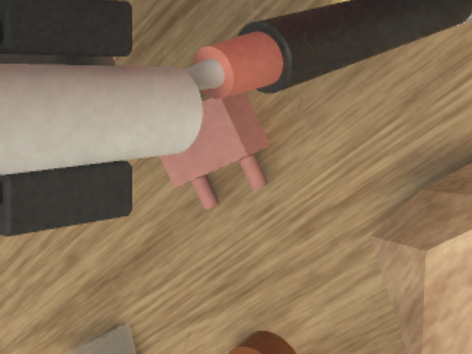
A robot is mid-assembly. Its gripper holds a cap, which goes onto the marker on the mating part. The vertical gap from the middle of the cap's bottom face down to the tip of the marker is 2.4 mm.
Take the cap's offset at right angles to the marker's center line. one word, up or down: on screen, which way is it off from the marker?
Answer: down

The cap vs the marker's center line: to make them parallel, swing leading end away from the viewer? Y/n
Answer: No
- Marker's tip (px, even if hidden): [176, 84]
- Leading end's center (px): [172, 110]
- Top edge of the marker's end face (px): [172, 75]
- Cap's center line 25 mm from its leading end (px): [40, 117]
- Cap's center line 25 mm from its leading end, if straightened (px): [44, 153]
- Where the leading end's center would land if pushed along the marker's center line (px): [182, 107]
